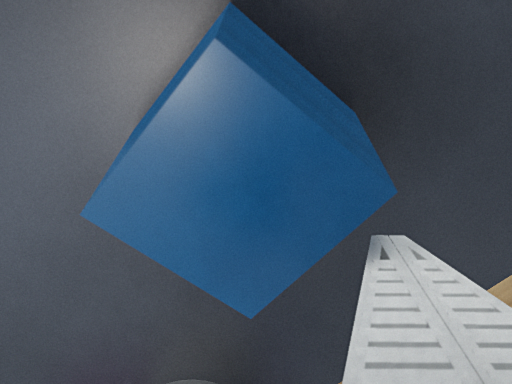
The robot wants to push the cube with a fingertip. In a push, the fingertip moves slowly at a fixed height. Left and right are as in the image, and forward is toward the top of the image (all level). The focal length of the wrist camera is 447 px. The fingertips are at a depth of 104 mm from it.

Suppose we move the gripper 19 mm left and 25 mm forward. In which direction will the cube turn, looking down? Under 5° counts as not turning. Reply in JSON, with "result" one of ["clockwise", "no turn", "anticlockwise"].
{"result": "anticlockwise"}
